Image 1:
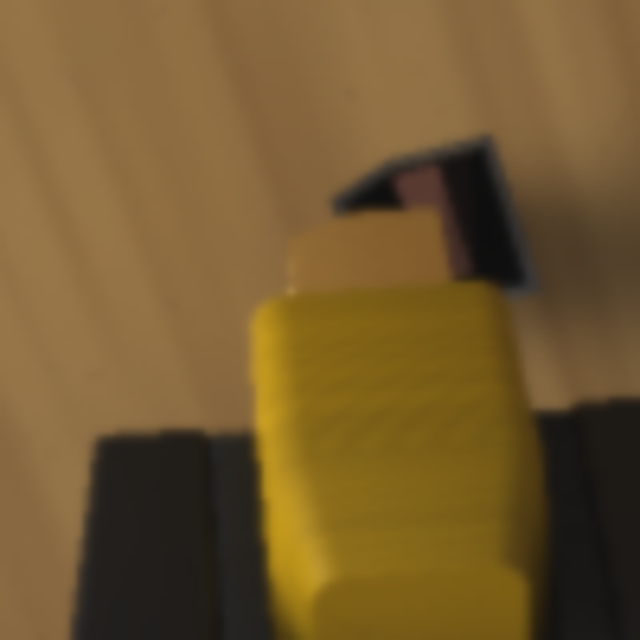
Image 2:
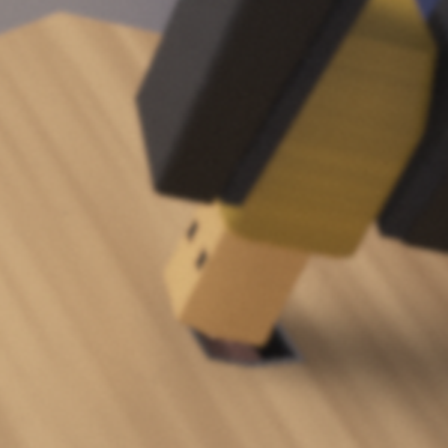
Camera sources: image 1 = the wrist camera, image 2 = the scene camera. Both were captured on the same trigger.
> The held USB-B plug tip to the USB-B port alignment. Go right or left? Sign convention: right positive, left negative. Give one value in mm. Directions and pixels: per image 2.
2.6

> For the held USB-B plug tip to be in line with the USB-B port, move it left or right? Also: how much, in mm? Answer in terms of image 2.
right, 2.6 mm

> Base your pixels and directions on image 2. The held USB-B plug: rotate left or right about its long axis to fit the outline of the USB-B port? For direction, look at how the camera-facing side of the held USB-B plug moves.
right

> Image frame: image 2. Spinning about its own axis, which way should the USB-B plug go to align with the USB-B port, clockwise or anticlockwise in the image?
It should go anticlockwise.

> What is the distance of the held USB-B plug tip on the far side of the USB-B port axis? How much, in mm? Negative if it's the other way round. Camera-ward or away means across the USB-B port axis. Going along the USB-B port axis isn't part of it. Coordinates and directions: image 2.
-2.3

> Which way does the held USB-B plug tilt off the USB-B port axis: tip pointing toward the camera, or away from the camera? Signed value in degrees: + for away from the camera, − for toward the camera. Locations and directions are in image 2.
-3

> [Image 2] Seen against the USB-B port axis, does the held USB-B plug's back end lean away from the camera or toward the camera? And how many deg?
away, 3°

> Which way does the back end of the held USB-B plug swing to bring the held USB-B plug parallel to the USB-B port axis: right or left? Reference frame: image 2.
left

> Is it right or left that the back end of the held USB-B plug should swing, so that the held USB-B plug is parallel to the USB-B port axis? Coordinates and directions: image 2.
left
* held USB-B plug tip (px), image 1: (364, 280)
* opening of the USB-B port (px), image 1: (433, 233)
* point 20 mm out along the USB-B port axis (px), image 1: (428, 467)
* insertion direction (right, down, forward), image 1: [0.00, -0.54, 0.84]
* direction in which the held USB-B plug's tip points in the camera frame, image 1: [-0.11, -0.54, 0.83]
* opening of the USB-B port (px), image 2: (235, 327)
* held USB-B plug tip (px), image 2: (210, 306)
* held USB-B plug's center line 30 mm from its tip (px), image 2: (365, 12)
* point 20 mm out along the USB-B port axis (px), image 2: (313, 135)
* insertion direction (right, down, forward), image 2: [-0.31, 0.84, 0.45]
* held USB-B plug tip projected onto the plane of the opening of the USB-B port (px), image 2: (200, 332)
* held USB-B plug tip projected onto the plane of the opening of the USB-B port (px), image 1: (366, 251)
